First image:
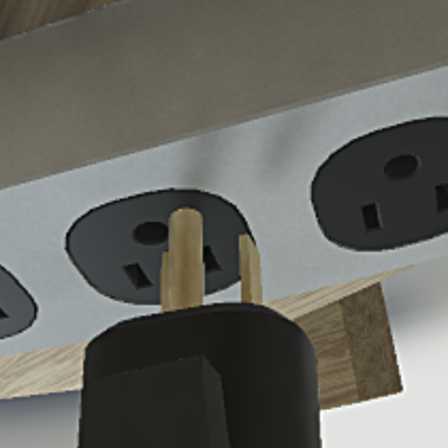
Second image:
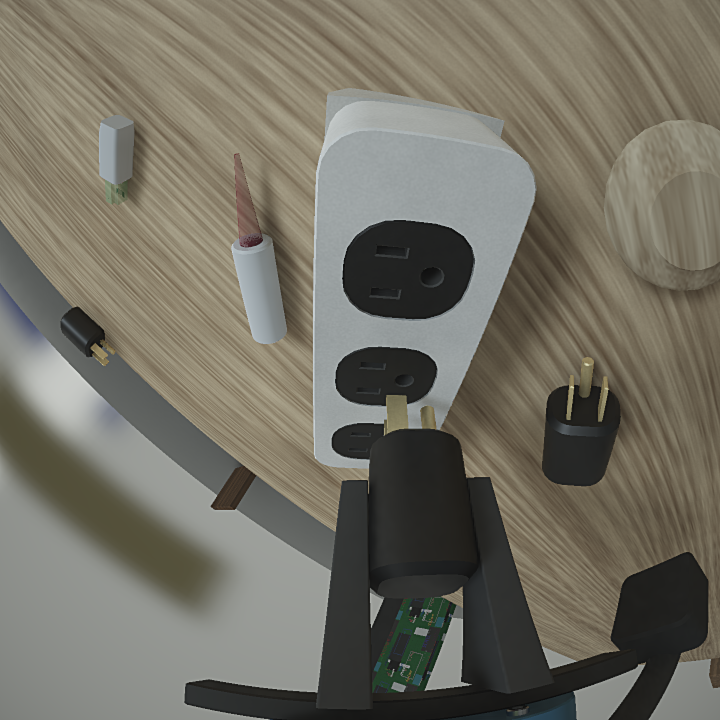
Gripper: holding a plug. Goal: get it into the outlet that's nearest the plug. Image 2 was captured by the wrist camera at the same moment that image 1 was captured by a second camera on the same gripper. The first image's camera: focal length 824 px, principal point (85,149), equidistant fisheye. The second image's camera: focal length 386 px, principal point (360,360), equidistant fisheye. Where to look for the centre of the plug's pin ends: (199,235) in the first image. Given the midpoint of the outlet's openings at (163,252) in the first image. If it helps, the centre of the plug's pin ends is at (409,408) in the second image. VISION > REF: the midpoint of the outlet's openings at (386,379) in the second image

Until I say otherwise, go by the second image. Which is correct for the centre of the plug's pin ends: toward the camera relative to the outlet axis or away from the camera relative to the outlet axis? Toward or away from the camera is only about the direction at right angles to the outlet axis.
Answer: Away
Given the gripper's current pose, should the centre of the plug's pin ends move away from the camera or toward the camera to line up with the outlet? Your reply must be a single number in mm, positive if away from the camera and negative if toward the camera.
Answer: -10.4
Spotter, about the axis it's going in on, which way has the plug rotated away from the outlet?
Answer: Counterclockwise
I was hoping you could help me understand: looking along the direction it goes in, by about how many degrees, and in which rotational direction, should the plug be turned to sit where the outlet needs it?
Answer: 4° clockwise
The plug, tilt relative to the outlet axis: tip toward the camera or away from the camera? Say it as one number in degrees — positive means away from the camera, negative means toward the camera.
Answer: +5
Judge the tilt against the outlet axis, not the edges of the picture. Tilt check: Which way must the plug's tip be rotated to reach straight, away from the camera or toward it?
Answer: The tip must be rotated 5° toward the camera.
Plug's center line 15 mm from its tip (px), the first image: (200,323)
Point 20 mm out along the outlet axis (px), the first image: (170,359)
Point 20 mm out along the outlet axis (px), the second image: (389,433)
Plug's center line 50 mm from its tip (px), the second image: (419,553)
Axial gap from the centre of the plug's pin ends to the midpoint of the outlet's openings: 4.9 mm
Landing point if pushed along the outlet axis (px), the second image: (408,397)
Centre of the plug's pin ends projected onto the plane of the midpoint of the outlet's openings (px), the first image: (197,209)
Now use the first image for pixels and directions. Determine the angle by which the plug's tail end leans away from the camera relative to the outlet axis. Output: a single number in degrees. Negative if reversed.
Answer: +3
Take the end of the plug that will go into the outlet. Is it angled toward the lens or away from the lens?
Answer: Toward the lens
